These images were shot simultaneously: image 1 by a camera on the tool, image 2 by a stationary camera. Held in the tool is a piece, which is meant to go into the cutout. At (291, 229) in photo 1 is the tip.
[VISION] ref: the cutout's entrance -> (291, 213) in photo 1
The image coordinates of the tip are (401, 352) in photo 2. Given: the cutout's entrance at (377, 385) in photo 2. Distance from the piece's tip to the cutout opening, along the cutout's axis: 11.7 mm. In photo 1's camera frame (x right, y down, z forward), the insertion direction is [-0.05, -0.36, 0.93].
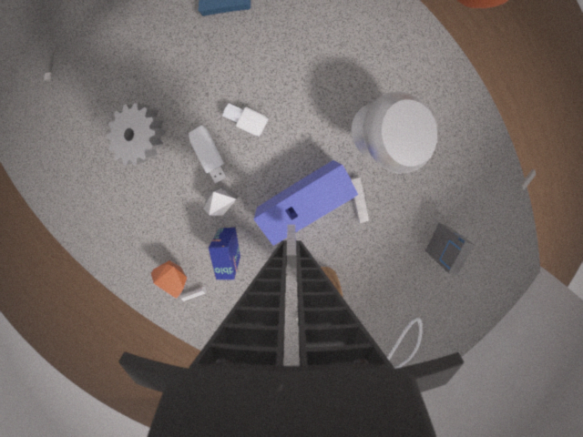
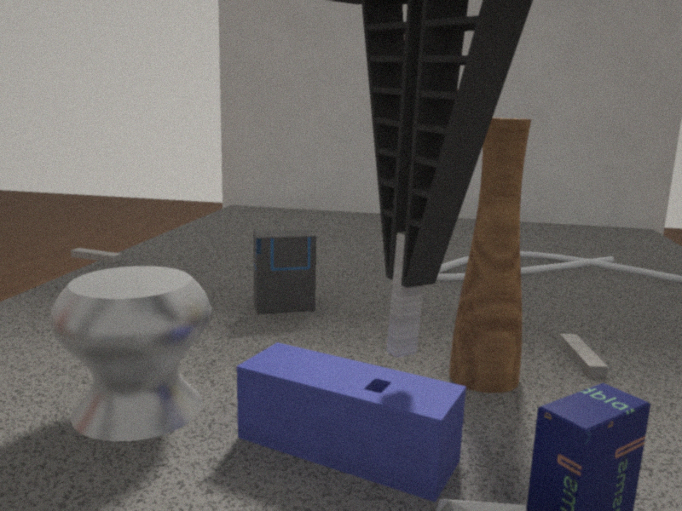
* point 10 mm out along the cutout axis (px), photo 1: (292, 217)
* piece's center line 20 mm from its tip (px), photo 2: (406, 301)
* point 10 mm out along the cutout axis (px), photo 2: (379, 360)
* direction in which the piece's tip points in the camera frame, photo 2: [-0.06, 0.96, 0.28]
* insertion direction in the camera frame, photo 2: [-0.03, 0.97, 0.24]
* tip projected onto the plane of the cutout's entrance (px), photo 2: (399, 381)
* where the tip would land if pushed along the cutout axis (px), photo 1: (290, 224)

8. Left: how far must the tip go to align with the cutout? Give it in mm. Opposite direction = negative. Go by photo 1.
-2.1

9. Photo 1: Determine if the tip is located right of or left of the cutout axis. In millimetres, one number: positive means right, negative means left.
-2.1

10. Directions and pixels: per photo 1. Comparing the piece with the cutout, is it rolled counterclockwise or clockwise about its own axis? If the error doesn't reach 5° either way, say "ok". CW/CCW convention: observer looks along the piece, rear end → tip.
clockwise

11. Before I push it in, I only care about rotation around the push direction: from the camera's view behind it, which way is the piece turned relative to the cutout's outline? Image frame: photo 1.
Clockwise

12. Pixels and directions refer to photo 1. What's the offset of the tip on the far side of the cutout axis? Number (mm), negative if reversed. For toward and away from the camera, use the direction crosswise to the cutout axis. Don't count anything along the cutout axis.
9.1

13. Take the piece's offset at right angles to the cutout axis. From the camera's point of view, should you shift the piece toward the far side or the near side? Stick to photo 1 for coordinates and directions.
The near side
